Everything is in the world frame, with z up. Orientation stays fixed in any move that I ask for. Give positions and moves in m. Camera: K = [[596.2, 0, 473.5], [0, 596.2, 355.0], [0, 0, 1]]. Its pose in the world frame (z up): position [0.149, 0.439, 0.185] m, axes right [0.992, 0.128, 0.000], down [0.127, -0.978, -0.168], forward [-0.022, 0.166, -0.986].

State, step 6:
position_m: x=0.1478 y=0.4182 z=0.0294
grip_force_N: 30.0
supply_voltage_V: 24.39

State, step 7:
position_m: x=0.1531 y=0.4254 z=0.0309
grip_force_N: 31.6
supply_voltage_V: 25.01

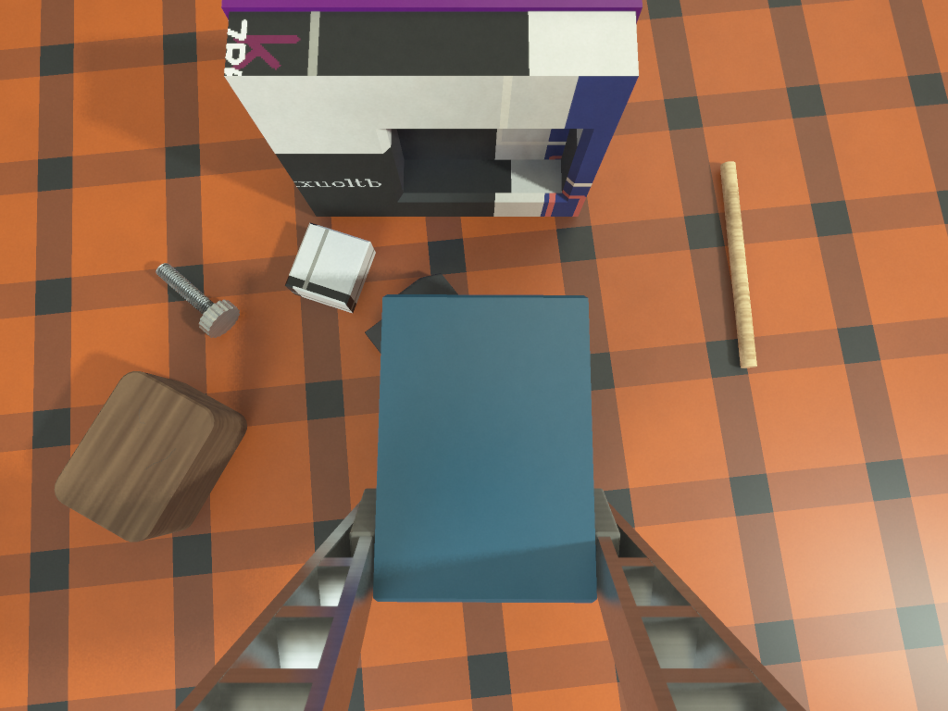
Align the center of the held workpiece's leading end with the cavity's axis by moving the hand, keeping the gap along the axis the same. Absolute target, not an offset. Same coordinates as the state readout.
x=0.1530 y=0.4254 z=0.0310
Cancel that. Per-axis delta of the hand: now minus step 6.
x=0.0053 y=0.0072 z=0.0015
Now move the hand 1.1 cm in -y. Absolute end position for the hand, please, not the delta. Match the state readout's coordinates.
x=0.1531 y=0.4144 z=0.0309
